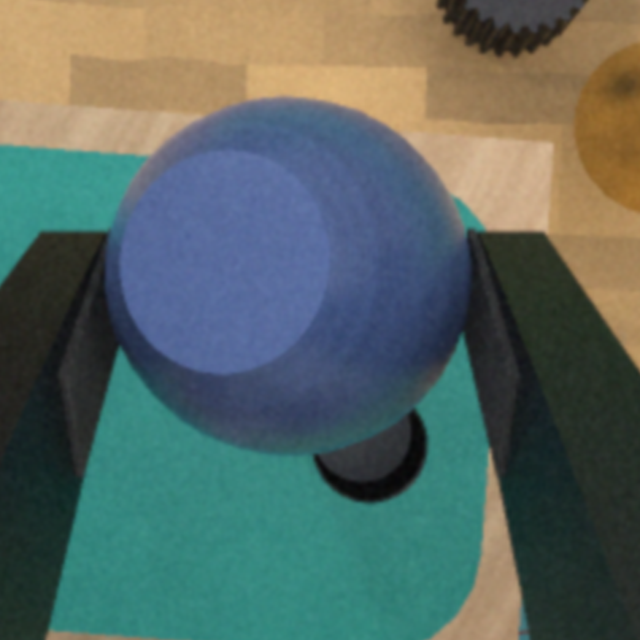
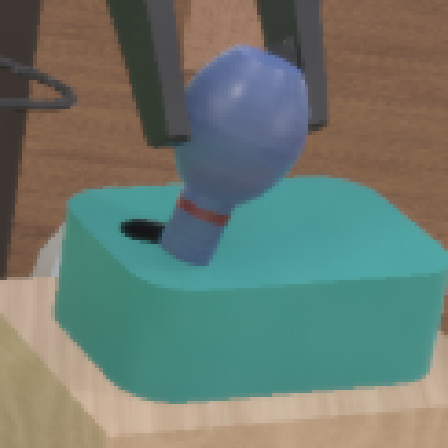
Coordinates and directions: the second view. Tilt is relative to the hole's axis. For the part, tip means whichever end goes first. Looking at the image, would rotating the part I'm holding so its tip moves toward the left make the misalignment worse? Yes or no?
Yes
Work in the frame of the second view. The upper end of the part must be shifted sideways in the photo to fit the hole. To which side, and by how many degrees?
Left, 14°
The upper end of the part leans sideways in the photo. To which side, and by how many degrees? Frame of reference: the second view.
Right, 14°
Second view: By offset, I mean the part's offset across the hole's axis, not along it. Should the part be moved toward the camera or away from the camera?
away from the camera
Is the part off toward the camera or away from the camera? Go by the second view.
toward the camera
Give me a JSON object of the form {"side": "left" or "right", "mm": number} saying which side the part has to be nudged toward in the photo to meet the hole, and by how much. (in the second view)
{"side": "left", "mm": 7.3}
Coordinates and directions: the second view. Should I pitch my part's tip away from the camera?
Yes.
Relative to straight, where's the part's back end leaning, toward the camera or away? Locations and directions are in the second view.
It's leaning away from the camera.
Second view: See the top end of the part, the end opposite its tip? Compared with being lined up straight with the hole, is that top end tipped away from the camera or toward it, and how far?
Away from the camera, 9 degrees.
